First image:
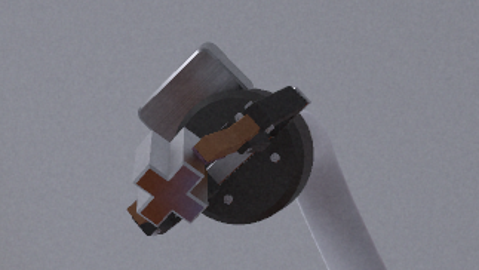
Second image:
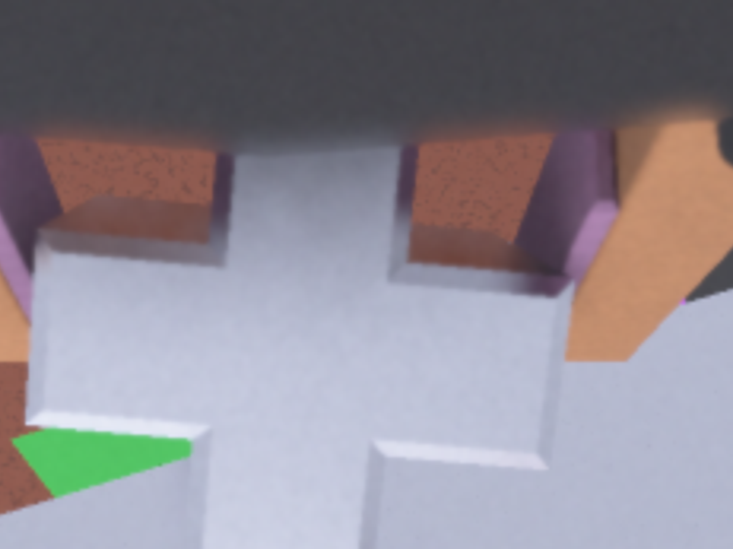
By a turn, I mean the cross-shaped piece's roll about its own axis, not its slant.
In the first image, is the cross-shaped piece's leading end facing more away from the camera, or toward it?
toward
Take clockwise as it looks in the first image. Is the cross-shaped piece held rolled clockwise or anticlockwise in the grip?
anticlockwise
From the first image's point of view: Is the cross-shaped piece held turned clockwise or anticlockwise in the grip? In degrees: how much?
5° anticlockwise
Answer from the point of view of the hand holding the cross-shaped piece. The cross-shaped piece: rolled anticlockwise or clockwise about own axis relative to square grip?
clockwise
